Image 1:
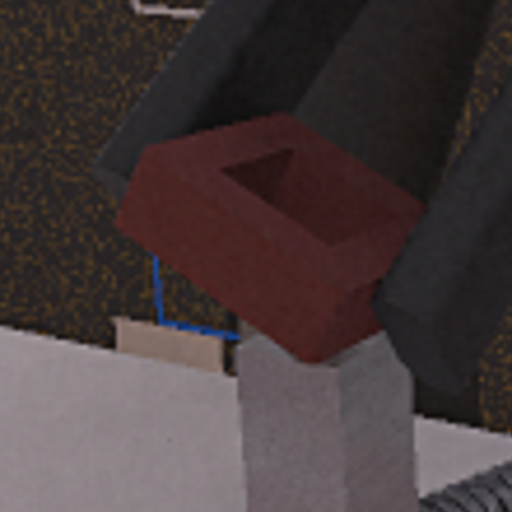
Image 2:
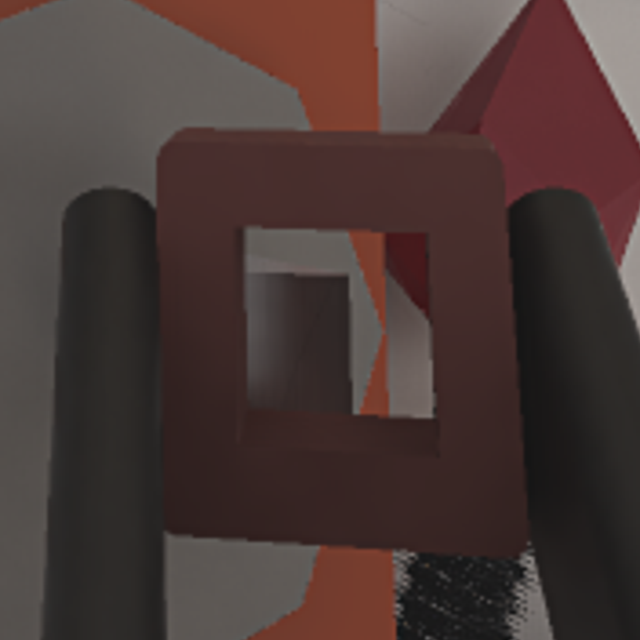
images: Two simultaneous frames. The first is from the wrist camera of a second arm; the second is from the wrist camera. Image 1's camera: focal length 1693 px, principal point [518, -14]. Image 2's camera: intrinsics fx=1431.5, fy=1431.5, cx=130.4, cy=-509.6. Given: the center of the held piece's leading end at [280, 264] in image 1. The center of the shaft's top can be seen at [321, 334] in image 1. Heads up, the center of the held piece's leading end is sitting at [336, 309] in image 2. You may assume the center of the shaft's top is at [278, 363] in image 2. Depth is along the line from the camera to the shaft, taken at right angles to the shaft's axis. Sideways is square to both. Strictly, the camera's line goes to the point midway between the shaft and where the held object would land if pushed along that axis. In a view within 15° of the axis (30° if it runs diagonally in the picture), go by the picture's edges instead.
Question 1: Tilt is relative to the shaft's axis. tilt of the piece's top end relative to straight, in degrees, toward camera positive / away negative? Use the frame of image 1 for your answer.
+10°
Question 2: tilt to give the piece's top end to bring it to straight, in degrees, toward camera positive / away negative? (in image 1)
-10°
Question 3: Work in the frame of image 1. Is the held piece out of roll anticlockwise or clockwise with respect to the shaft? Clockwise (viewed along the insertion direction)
Anticlockwise
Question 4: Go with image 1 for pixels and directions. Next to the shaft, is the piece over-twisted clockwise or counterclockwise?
counterclockwise
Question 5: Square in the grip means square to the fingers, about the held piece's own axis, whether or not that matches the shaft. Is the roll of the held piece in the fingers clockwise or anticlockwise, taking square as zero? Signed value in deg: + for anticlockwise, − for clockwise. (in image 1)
0
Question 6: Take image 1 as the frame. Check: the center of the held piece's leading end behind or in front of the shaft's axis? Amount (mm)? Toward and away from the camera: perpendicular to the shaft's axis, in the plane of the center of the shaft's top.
3.2 mm in front
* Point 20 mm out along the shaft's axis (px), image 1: [309, 163]
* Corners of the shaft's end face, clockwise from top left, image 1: [234, 348], [308, 304], [407, 321], [337, 368]
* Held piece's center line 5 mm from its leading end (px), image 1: [297, 226]
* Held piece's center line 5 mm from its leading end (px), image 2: [335, 324]
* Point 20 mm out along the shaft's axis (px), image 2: [380, 399]
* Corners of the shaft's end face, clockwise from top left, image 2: [205, 271], [349, 274], [353, 456], [202, 458]
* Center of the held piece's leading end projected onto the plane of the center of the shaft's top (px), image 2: [290, 298]
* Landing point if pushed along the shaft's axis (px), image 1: [286, 349]
